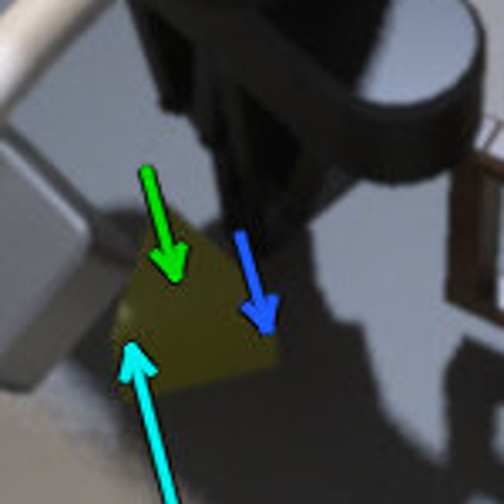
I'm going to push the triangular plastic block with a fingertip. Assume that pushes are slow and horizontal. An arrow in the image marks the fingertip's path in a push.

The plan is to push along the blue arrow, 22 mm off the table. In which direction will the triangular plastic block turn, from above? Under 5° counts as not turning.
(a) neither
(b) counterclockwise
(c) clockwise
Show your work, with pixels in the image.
The push goes from [240, 235] to [267, 328].
In the image, it goes mostly down.
The center of mass is at [185, 309]. Projected to the push's height, it's at [184, 300].
The push's line passes right of the center of mass.
Pushing down, right of the center of mass, turns it clockwise.
Answer: c
